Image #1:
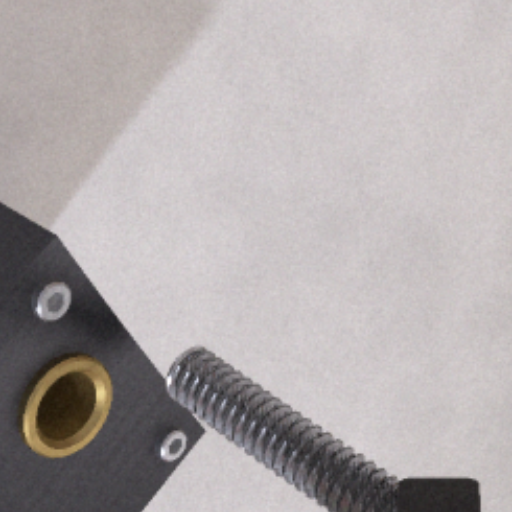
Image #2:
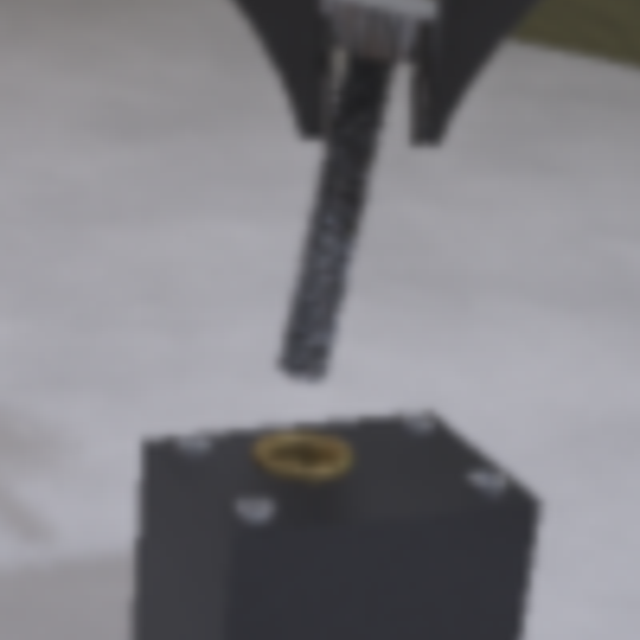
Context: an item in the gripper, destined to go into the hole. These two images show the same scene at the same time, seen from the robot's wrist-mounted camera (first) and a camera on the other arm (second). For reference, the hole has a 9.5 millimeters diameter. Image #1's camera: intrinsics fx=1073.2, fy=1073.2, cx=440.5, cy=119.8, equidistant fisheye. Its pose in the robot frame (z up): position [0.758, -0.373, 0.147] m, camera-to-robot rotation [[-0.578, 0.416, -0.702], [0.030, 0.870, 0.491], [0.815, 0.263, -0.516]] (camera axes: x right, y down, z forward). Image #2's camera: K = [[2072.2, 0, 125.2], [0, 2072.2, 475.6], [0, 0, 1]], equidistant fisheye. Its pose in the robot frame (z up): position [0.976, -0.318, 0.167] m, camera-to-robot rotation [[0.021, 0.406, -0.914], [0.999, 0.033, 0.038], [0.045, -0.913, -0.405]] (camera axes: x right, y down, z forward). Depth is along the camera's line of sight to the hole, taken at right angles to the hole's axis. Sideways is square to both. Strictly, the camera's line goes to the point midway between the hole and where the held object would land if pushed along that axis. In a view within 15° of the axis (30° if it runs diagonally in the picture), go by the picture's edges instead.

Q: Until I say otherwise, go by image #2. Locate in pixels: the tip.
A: [301, 372]

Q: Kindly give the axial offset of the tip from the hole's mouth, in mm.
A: 6.0 mm

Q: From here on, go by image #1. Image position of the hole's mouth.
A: [71, 409]

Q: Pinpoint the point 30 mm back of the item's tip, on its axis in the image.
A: [368, 498]

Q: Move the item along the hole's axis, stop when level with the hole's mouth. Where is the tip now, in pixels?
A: [155, 352]

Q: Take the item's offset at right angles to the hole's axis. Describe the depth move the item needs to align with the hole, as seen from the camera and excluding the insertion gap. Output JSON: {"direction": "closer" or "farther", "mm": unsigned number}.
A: {"direction": "closer", "mm": 7.8}

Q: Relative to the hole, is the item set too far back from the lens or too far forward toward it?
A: Too far back from the lens, 7.8 mm.

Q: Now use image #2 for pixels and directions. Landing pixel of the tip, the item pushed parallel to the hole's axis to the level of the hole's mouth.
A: [298, 411]

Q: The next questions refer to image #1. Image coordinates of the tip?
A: [186, 370]

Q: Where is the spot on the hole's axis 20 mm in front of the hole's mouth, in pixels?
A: [180, 484]

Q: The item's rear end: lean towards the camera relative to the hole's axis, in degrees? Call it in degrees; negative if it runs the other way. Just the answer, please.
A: -6

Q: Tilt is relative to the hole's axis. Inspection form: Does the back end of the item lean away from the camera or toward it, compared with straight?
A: The back end leans 6° away from the camera.

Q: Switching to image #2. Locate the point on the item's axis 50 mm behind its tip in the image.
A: [374, 39]

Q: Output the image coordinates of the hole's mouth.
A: [303, 450]

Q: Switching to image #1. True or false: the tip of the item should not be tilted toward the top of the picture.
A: True

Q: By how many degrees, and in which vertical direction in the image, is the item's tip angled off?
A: 5° up
